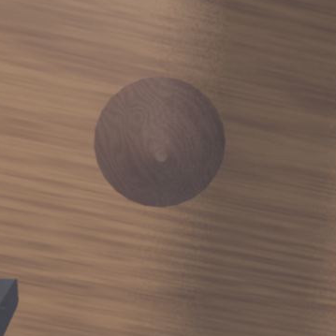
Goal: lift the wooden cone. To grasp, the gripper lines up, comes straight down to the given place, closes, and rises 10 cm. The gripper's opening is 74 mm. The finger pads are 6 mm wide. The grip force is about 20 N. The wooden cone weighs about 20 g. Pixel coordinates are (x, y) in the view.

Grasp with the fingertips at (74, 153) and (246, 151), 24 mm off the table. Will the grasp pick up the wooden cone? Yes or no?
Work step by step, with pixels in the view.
Way in: clear.
The fingers overlap it by 7 mm from their tips.
They meet a corner or a slope.
That's too steep for friction to hold.
Answer: No
